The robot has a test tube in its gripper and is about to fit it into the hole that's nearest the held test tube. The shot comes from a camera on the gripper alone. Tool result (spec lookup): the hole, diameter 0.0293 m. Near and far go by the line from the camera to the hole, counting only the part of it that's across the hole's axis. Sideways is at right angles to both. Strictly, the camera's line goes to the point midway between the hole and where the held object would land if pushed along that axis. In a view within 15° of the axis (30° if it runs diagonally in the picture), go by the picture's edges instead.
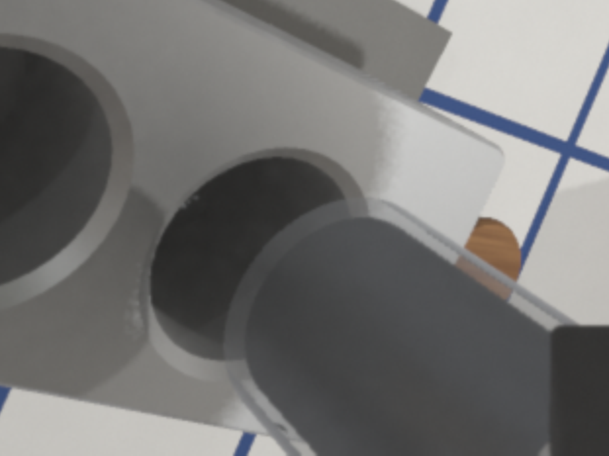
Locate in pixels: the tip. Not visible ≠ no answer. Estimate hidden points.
(334, 308)
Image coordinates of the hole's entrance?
(263, 265)
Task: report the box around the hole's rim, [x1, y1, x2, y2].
[155, 162, 358, 367]
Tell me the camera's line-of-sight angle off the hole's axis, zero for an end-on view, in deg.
36
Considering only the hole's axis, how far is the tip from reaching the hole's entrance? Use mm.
19.0 mm
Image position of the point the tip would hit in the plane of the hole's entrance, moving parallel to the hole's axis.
(267, 246)
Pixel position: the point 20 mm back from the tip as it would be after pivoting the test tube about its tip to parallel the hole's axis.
(423, 391)
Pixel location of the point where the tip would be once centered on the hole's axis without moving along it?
(329, 330)
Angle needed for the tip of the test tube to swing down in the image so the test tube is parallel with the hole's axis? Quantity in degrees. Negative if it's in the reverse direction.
-1
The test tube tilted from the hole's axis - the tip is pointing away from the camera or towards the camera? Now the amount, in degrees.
1° away
